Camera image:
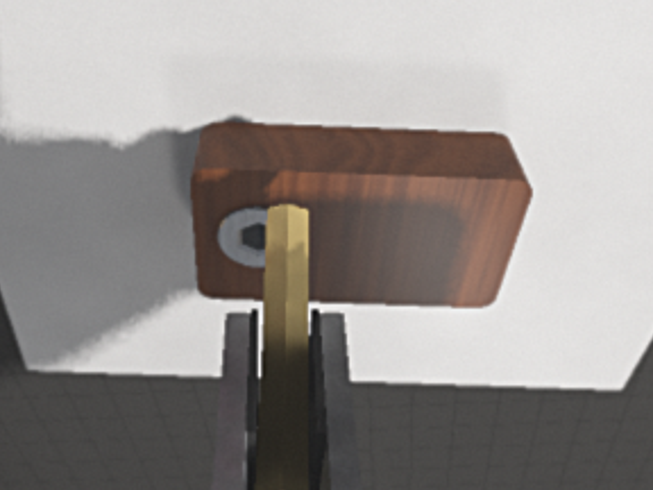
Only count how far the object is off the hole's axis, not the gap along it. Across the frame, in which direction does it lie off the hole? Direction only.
right

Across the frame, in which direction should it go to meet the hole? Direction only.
left

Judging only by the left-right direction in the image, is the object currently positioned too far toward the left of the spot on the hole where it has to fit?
No

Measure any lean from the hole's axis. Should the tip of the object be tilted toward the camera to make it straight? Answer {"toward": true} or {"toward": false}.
{"toward": false}

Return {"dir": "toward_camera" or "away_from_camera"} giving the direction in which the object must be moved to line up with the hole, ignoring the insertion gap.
{"dir": "away_from_camera"}

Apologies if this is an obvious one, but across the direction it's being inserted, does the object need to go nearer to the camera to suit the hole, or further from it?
further

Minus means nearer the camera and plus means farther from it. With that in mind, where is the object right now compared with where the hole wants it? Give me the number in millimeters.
-23 mm
